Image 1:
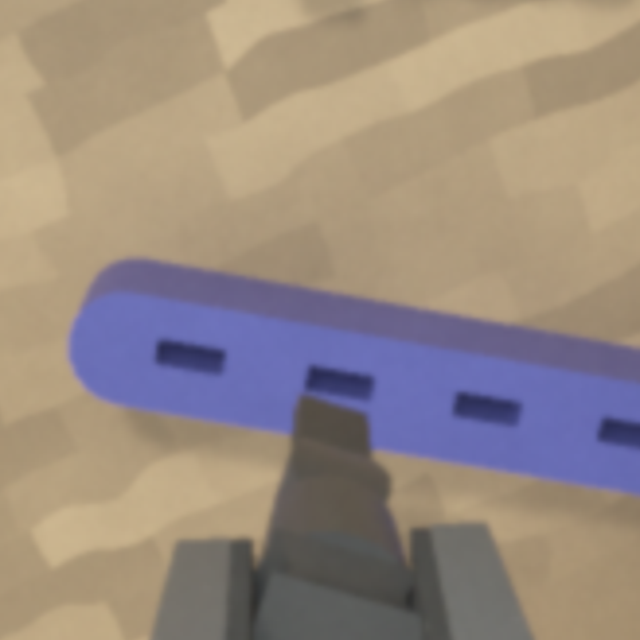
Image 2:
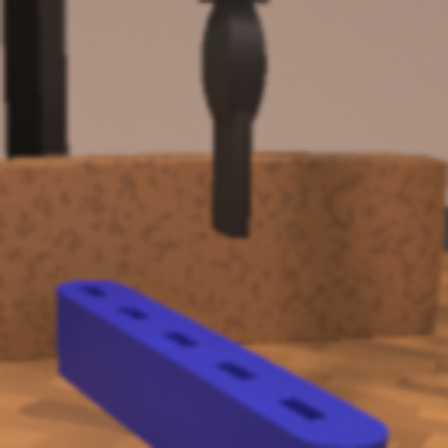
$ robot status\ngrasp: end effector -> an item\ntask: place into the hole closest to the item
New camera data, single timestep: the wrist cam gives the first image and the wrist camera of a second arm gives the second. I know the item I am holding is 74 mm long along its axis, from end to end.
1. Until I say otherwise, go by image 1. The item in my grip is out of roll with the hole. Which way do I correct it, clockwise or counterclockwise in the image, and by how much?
Counterclockwise, by 8°.

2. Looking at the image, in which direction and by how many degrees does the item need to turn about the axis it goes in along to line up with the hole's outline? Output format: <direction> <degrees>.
counterclockwise 8

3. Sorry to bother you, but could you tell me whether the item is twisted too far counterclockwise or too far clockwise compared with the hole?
Clockwise

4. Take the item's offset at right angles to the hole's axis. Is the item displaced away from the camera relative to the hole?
No

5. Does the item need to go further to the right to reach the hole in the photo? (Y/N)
Y

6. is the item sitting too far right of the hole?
no

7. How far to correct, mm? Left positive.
-2 mm

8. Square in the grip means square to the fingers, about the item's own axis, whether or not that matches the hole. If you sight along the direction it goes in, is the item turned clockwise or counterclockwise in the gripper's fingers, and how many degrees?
Clockwise, 21 degrees

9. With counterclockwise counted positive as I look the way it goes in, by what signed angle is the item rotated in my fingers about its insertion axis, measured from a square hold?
-21°

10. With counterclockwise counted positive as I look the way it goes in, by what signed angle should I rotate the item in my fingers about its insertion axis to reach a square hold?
21°
